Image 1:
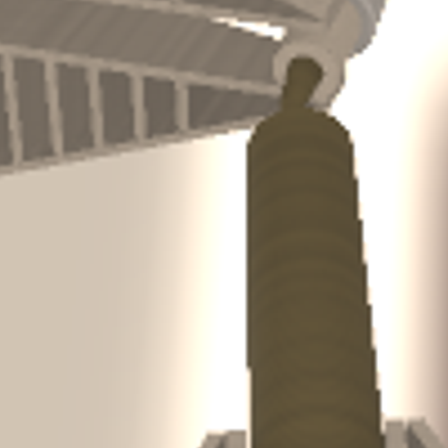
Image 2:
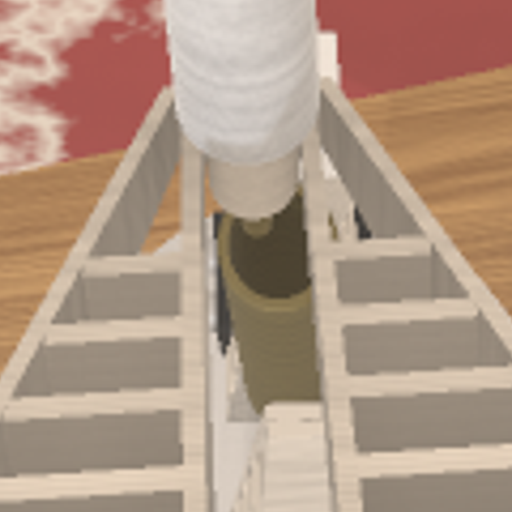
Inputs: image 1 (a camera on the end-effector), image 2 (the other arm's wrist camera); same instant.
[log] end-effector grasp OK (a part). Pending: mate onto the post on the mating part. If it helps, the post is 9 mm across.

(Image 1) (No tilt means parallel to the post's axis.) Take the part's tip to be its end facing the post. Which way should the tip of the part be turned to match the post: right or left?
Right
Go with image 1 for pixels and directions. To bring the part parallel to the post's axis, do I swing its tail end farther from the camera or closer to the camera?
farther
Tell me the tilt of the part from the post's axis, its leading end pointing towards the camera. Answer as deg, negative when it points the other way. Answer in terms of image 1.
-6
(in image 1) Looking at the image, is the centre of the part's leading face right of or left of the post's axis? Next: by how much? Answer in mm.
right, 2.8 mm
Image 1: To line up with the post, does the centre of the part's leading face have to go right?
no
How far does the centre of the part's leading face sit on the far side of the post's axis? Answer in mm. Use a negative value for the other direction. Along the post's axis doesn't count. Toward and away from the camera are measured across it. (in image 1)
-2.9
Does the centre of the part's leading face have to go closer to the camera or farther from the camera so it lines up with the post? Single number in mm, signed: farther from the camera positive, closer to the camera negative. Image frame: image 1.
2.9
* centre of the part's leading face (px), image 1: [299, 150]
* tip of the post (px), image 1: [290, 107]
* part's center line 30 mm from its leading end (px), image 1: [311, 360]
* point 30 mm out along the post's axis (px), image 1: [212, 294]
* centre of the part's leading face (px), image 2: [278, 242]
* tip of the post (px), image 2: [257, 222]
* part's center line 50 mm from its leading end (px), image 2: [289, 361]
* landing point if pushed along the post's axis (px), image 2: [274, 185]
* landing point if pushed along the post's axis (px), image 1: [319, 98]
